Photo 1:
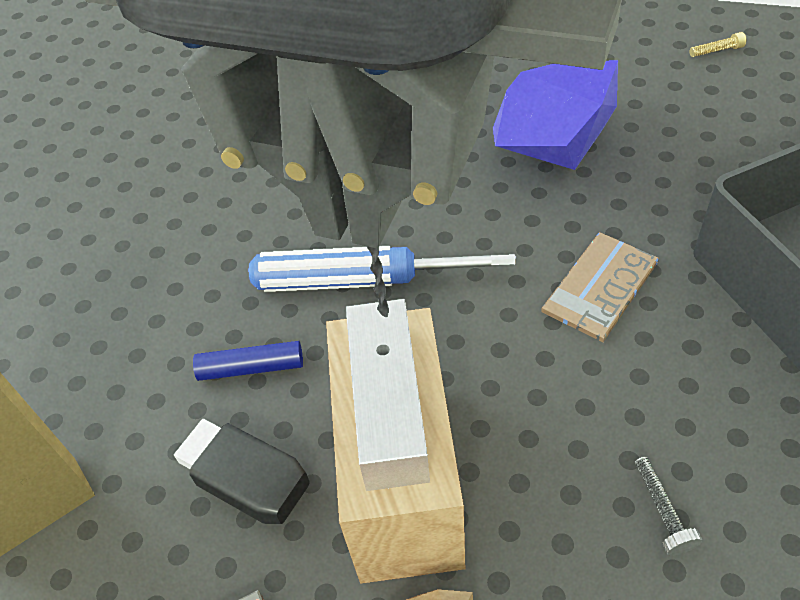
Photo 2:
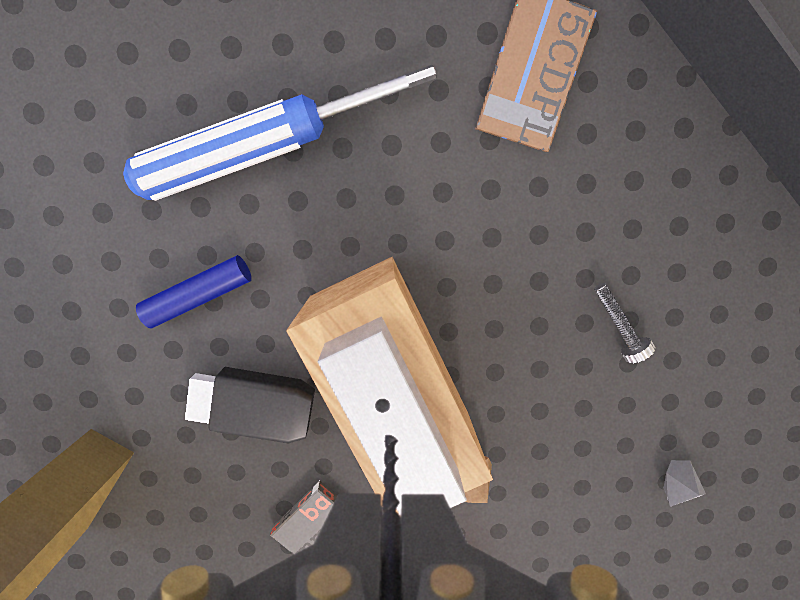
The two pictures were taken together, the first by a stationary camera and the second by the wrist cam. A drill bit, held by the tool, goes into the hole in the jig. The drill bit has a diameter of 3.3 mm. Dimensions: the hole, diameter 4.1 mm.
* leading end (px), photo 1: [383, 313]
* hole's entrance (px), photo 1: [382, 349]
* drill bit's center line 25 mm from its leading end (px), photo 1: [373, 252]
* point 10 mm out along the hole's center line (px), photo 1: [379, 330]
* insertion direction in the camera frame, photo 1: [0.08, 0.61, 0.79]
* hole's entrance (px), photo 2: [382, 405]
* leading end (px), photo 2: [391, 438]
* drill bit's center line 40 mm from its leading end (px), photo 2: [390, 552]
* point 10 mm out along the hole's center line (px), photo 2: [382, 421]
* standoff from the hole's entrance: 19 mm
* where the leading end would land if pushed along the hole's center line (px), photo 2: [390, 405]
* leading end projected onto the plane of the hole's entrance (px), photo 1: [389, 351]

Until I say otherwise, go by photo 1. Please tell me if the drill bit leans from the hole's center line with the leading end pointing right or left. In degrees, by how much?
0°

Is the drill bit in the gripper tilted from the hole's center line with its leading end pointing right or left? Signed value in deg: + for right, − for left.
0

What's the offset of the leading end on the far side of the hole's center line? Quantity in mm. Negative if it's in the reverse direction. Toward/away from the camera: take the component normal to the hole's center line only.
-1

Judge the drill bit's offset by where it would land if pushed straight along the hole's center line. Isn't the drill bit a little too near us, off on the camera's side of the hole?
Yes

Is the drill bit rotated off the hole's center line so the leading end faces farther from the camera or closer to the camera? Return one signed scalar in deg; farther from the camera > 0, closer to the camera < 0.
-1

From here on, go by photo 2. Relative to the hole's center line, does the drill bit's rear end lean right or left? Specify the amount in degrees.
left, 1°
